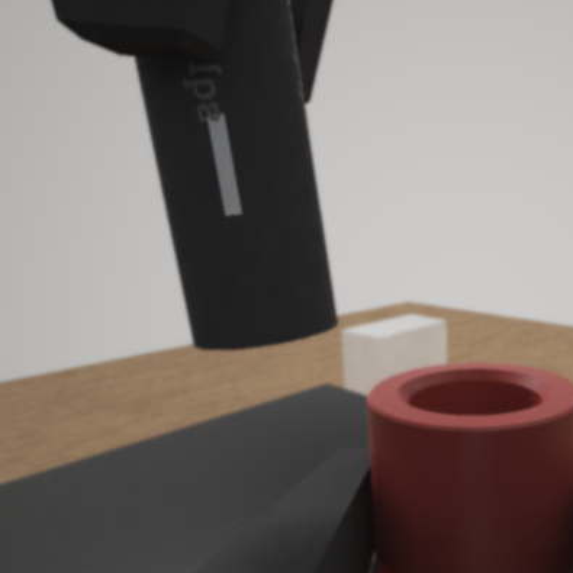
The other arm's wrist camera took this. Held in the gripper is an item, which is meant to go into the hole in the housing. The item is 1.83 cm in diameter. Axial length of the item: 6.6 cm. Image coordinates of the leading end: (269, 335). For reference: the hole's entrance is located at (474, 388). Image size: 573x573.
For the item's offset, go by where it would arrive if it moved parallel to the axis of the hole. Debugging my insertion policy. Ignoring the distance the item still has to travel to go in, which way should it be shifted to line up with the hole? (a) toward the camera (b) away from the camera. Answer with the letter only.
b
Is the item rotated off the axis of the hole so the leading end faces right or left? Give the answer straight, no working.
Right
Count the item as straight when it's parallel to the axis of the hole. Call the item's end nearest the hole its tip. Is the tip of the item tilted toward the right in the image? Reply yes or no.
yes
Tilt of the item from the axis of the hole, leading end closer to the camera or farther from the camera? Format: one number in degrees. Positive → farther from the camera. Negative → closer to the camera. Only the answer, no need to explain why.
-0.9
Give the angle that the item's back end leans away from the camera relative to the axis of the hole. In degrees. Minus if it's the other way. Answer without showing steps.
0.9
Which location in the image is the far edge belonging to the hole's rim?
(463, 371)
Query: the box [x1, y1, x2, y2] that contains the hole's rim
[407, 371, 541, 411]
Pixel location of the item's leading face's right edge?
(338, 326)
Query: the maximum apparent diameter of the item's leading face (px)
146
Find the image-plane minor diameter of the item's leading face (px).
21
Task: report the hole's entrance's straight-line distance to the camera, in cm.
8.4 cm
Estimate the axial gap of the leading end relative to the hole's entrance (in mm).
10.6
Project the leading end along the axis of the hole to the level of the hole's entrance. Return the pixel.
(276, 410)
